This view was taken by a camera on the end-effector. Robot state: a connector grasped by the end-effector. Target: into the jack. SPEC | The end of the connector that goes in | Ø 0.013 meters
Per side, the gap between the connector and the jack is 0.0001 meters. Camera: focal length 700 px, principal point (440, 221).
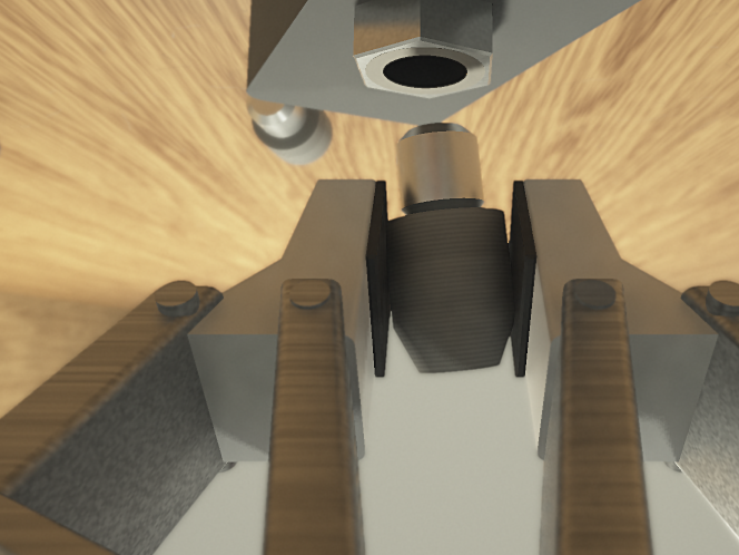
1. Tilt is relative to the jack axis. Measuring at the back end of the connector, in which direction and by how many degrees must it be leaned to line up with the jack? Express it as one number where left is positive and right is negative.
+6°
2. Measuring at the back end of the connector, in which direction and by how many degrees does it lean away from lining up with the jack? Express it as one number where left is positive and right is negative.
-6°
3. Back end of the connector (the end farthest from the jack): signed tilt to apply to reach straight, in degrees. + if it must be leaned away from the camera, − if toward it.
-2°
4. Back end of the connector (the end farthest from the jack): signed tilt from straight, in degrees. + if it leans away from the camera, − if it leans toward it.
2°
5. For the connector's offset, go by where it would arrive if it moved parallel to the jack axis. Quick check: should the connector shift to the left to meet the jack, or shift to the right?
It should shift to the left.
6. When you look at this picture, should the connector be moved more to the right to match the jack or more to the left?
left
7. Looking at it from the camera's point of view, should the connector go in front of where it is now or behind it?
front
